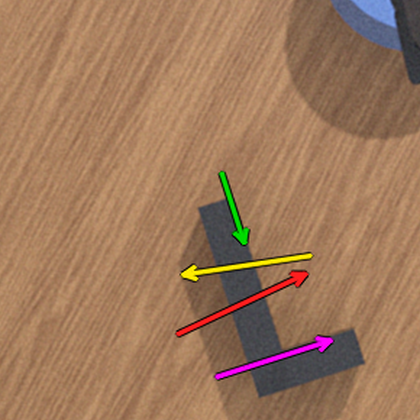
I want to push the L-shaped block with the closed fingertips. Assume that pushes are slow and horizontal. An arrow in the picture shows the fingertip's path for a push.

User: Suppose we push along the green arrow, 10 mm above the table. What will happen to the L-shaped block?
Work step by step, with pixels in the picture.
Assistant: The push goes from (221, 173) to (244, 242).
In the picture, it goes mostly down.
The center of mass is at (267, 312).
The push's line passes through the center of mass.
Pushing down, through the center of mass, slides it with almost no turn.
Answer: It slides along with almost no turn.
